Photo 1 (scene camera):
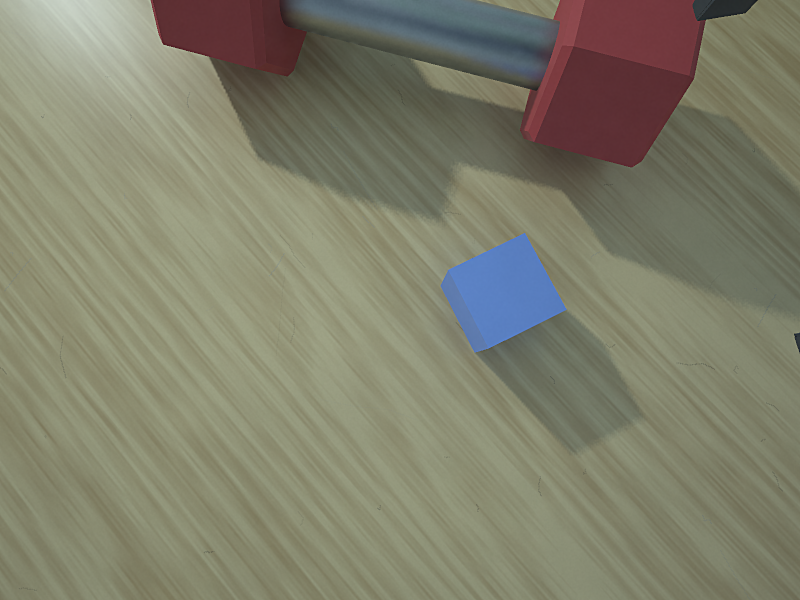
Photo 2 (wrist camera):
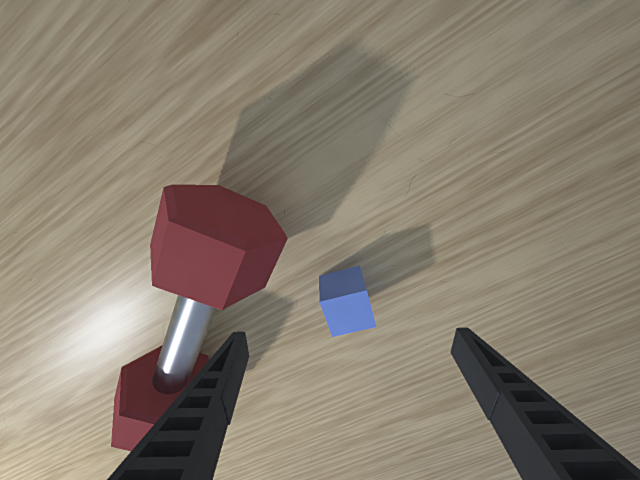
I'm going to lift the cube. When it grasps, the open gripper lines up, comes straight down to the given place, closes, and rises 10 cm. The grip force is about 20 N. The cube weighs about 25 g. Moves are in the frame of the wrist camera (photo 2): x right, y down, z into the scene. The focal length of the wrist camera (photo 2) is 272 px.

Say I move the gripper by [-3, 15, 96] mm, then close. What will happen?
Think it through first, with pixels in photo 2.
Open fingertips: [279, 313] and [381, 311]
Their height above the table: 16 mm
Way in: clear.
The fingers overlap it by 14 mm from their tips.
Width at the pads: 30 mm
Once gripped, the pads press on it head-on.
Weight: about 25 g
Center of mass: [346, 300], 11 mm horizontally from the middle of where it's gripped
The pads can hold that.
Answer: It's held firmly, and lifts cleanly.
